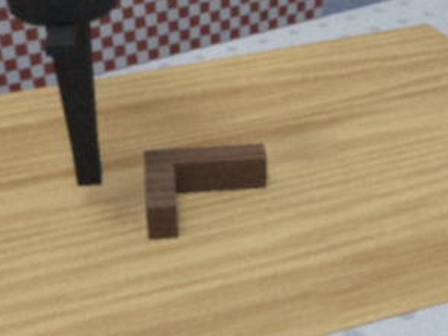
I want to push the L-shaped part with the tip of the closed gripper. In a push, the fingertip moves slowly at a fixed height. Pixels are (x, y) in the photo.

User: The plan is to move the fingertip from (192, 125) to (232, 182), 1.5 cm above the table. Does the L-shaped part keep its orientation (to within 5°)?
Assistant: No
